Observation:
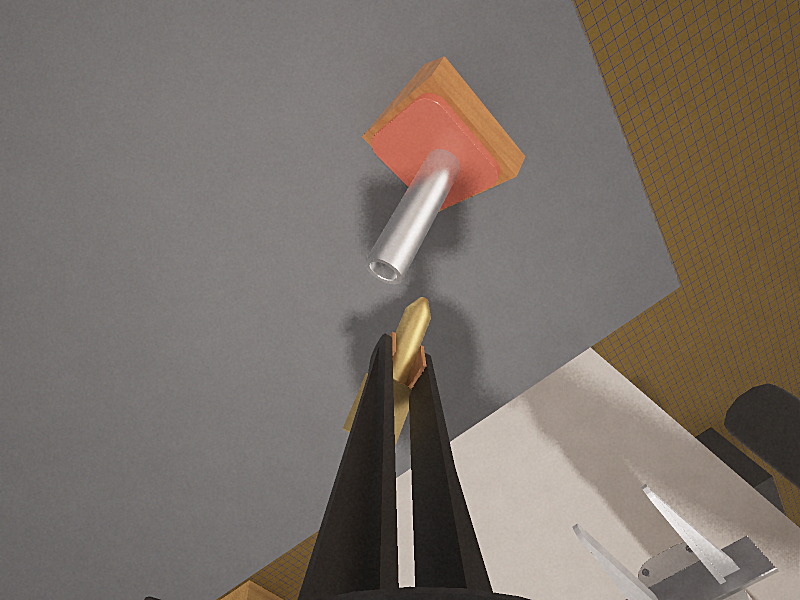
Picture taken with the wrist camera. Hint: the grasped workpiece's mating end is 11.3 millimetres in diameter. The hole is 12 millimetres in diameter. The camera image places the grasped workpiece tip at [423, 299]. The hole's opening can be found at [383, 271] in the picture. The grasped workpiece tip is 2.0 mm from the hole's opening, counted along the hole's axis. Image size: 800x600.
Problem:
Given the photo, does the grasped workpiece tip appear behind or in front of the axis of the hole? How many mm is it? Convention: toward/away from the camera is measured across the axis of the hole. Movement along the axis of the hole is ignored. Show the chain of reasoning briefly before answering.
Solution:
Tip at [423, 299], hole at [383, 271]
Gap along the axis ≈ 2.0 mm
Pushed straight in, it lands at [425, 295]
Its miss has a component of 1.2 px away from the viewer
Scale that way ≈ 1.09 px/mm
Offset = 1.2 / 1.09 = 1.1 mm
Final answer: behind, 1.1 mm

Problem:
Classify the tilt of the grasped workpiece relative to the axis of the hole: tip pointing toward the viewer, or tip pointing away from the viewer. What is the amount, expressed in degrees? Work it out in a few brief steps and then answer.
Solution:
If it were straight, the grasped workpiece would be seen about 64° from end-on
It's seen about 70° from end-on
Its tail end leans 70 - 64 = 6° away from the viewer, so its tip points toward the viewer
Final answer: toward, 6°

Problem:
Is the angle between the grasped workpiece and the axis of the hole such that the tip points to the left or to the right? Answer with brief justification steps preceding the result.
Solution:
Tip at [423, 299]
30 mm back along its center line: [397, 365]
If it were straight, that would be at [393, 360]
The difference has a component of 5.9 px to the right
At about 2.54 px/mm, that's 5.9 / 2.54 = 2.3 mm
Its tail end leans asin(2.3 / 30) = 4° that way, so its tip points to the left
Final answer: left

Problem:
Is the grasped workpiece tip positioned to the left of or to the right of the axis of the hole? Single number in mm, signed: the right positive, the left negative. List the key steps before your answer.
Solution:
Tip at [423, 299], hole at [383, 271]
Gap along the axis ≈ 2.0 mm
Pushed straight in, it lands at [425, 295]
Its miss has a component of 48.8 px to the right
Scale that way ≈ 2.38 px/mm
Offset = 48.8 / 2.38 = 20.5 mm
Final answer: 20.5

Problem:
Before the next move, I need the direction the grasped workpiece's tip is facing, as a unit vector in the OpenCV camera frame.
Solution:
[0.37, -0.87, 0.32]

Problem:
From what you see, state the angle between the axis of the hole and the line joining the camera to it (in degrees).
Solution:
63°

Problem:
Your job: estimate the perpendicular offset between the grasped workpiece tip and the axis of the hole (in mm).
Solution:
20.5 mm
